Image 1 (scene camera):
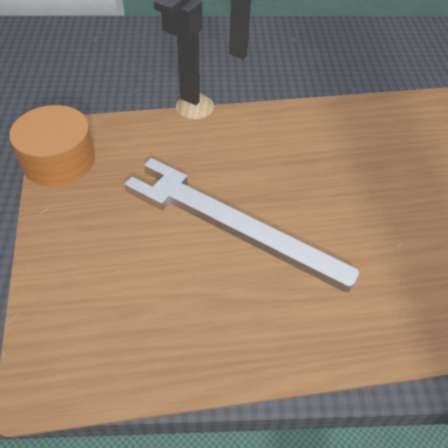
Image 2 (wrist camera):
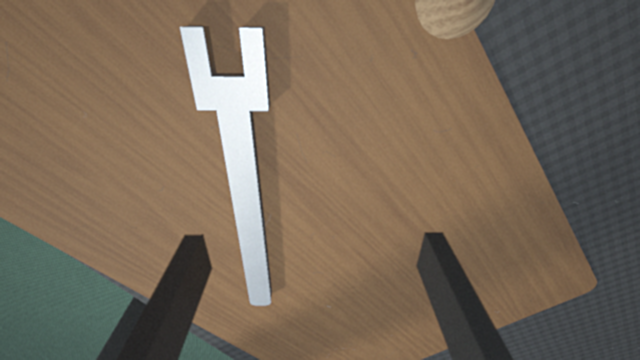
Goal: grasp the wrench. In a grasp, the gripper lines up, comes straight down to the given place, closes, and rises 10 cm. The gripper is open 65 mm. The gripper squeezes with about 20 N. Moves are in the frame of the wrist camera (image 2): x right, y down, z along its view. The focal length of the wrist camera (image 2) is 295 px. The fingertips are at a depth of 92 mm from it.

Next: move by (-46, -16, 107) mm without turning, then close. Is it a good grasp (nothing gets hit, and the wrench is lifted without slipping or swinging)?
Yes

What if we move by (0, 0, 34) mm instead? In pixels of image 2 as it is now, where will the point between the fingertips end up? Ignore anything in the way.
(316, 229)

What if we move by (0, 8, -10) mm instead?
(314, 285)

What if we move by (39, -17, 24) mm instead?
(415, 190)
